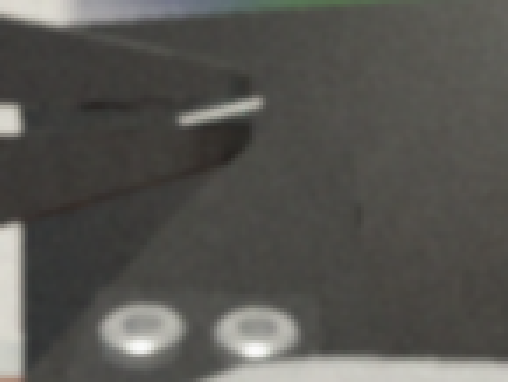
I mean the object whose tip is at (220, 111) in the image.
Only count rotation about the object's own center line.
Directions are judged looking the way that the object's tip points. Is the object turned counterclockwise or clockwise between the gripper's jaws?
Clockwise
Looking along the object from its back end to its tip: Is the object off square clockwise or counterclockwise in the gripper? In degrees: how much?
12 degrees clockwise
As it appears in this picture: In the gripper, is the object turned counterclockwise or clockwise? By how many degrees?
12 degrees counterclockwise
